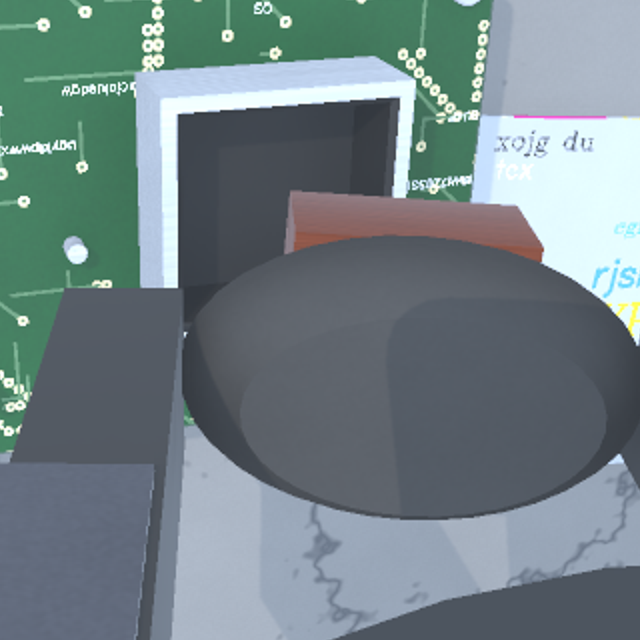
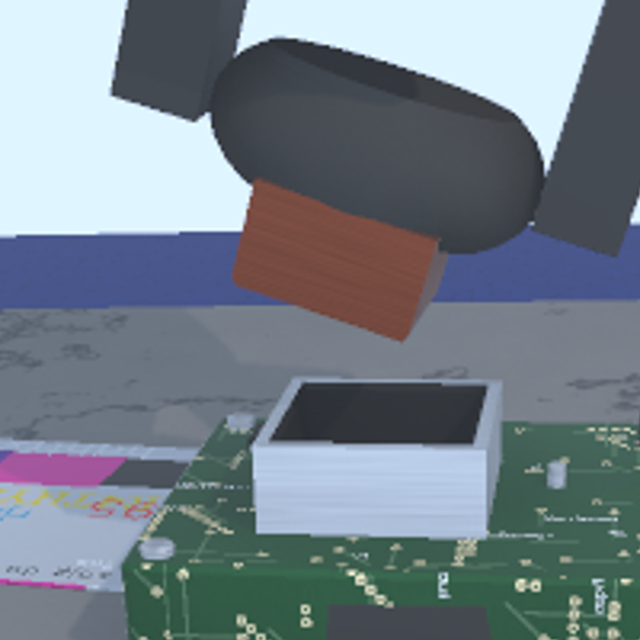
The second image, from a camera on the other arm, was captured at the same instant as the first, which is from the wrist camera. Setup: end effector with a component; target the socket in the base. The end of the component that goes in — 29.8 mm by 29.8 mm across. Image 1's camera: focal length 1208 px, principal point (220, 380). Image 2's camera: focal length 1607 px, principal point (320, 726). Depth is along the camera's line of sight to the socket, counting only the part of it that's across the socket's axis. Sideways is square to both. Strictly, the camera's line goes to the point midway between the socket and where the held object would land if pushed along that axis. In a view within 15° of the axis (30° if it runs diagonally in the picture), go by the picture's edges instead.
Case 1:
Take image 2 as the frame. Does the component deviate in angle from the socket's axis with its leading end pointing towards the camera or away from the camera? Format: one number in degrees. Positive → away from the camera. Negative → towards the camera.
3.7

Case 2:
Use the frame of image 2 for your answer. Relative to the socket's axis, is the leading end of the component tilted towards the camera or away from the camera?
away

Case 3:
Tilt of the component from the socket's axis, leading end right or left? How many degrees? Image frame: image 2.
17.2° left

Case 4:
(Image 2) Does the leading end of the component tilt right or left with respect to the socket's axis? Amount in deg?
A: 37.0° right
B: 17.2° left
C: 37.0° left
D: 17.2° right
B

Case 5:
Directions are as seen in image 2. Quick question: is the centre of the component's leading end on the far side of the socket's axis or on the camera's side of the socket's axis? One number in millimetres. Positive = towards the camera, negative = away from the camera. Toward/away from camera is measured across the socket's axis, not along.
-7.1

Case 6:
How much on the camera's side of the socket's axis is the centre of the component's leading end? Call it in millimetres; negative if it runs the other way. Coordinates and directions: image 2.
-7.1

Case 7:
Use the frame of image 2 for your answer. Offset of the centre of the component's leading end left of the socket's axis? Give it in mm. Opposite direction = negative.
7.2

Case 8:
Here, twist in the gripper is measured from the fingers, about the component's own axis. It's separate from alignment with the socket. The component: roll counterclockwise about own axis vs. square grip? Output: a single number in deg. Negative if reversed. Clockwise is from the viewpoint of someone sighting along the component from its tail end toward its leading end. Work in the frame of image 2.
-3.4

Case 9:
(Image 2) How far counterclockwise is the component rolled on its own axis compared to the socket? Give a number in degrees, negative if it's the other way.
-3.4
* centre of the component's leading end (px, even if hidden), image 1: (388, 298)
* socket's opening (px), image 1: (287, 217)
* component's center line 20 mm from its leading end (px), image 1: (406, 363)
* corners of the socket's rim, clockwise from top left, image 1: (184, 120), (393, 104), (378, 302), (185, 326)
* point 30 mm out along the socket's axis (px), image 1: (368, 299)
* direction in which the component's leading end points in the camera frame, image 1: [0.01, -0.46, 0.89]
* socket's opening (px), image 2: (383, 411)
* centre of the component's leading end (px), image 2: (336, 292)
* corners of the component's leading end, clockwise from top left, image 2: (234, 285), (277, 246), (430, 298), (401, 342)
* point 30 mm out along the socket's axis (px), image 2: (379, 227)
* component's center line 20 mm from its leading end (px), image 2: (369, 172)
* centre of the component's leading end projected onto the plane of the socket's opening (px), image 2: (340, 400)
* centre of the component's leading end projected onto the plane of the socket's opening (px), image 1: (337, 249)

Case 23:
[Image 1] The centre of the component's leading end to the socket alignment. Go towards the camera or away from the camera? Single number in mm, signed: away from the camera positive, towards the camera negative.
-10.0

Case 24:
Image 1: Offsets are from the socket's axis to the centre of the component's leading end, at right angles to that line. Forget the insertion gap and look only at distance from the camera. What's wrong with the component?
Too far from the camera.
